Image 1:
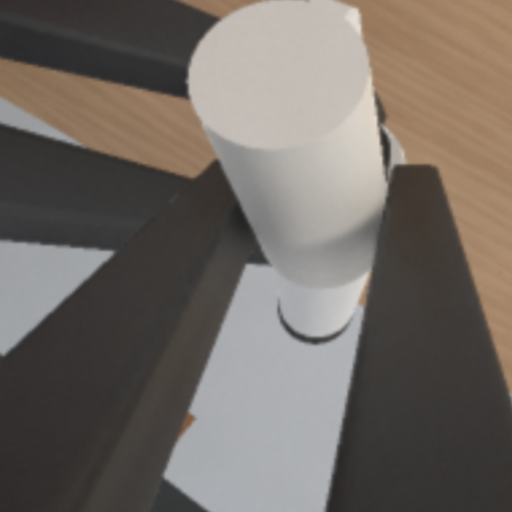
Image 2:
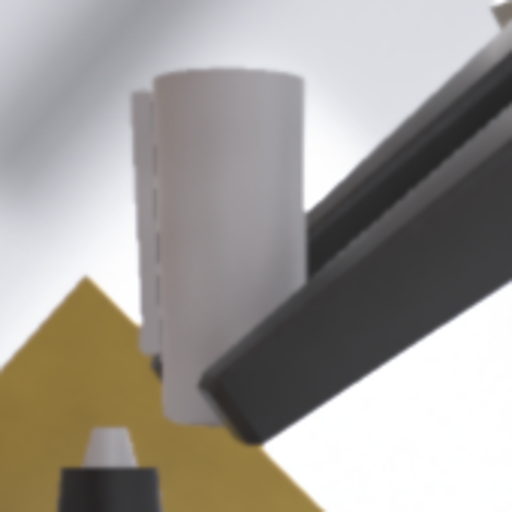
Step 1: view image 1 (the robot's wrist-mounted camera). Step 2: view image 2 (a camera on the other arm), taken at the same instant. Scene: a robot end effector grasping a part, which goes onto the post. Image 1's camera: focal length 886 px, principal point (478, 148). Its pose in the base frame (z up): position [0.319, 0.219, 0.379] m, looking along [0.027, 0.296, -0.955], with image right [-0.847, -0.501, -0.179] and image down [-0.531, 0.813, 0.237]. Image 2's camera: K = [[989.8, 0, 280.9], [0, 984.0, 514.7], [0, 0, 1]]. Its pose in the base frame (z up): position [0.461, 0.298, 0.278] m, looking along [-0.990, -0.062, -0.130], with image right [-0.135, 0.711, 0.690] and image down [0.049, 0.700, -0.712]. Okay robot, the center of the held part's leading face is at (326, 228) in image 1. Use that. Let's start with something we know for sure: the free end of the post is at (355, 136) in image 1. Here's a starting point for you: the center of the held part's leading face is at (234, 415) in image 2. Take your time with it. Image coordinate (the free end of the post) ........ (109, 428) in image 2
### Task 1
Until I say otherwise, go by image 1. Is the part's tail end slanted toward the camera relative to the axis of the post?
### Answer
no
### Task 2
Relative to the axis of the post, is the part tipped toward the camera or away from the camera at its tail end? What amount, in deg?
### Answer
away, 4°
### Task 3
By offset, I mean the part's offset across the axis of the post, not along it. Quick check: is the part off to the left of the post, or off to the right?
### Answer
It's off to the left.
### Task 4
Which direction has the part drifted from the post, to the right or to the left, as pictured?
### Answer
It has drifted to the left.
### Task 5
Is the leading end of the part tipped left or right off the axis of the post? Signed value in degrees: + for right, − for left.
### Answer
11
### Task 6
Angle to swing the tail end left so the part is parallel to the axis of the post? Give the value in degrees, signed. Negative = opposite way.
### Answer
-11
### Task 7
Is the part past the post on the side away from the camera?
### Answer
No
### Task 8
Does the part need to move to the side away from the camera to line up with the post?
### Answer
Yes
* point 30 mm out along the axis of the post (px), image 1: (378, 36)
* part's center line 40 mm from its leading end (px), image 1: (279, 71)
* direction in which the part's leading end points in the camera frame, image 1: [-0.03, 0.48, 0.88]
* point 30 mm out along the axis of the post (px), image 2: (109, 190)
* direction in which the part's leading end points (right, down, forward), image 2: [0.00, 0.97, 0.25]
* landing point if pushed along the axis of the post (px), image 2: (234, 430)
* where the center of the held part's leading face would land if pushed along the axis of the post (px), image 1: (325, 232)
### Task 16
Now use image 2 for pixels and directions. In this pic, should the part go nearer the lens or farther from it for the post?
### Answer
Nearer
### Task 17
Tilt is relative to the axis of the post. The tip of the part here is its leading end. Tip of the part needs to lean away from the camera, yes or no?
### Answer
No
